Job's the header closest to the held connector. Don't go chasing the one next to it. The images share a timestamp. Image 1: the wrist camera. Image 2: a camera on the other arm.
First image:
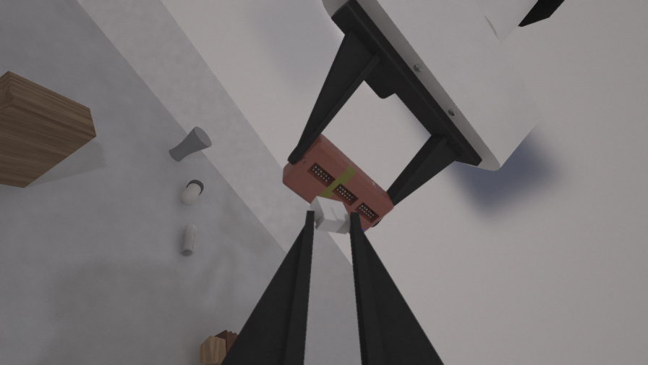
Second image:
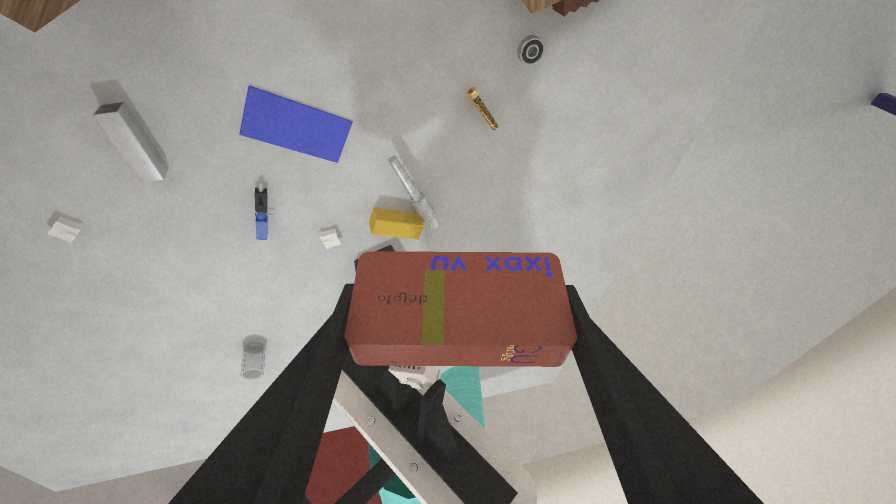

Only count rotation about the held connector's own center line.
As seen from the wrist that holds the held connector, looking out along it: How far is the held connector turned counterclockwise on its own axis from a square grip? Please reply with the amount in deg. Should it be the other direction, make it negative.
-31.9

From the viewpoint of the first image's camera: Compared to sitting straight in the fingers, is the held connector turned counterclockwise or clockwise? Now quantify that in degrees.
clockwise, 31.9°

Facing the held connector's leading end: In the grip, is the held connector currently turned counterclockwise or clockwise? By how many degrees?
counterclockwise, 31.9°

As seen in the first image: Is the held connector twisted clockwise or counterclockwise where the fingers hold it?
clockwise
